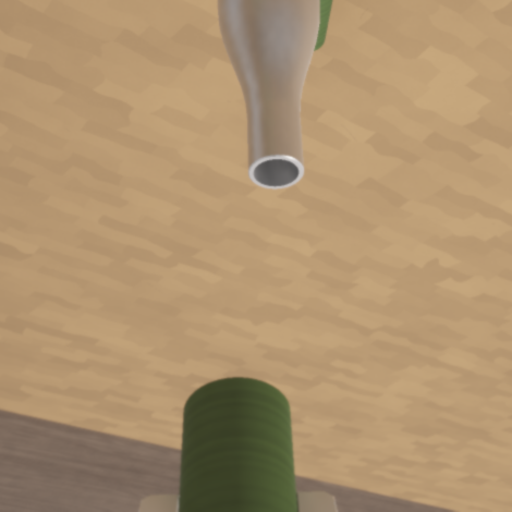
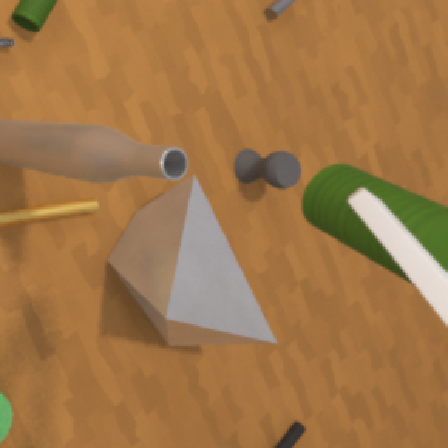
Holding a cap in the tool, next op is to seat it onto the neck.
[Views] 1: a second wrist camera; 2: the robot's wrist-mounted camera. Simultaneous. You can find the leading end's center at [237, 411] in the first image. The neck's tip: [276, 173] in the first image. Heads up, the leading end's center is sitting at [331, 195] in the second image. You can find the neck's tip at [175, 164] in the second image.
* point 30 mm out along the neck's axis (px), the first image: [282, 316]
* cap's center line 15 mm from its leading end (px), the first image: [237, 496]
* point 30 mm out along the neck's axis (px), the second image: [253, 174]
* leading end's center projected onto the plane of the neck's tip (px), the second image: [193, 175]
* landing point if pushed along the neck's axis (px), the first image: [234, 173]
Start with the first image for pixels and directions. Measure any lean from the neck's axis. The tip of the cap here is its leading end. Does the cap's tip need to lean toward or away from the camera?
It needs to lean toward the camera.
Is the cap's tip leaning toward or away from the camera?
It's leaning away from the camera.
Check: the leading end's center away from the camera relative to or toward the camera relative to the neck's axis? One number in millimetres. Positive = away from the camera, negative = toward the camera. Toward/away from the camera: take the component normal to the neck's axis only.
-0.3
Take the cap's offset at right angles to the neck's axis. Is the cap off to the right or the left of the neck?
It's off to the left.
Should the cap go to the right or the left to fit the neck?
It should go to the right.
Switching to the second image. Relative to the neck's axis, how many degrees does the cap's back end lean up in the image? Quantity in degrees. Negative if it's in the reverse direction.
-16.2
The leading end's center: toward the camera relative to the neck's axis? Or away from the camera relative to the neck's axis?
away
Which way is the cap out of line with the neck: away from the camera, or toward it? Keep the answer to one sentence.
It is out of line away from the camera.
